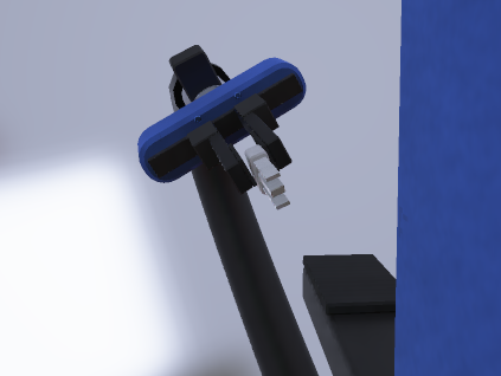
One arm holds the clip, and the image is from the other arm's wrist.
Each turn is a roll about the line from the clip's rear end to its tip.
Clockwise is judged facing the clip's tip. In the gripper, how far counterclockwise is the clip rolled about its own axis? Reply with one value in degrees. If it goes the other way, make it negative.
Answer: -9
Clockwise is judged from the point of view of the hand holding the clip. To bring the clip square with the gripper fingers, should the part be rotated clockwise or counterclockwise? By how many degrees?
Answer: 9° clockwise
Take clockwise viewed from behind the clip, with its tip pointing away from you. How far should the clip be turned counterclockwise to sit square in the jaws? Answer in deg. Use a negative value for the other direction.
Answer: -9
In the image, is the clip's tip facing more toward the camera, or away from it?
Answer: toward
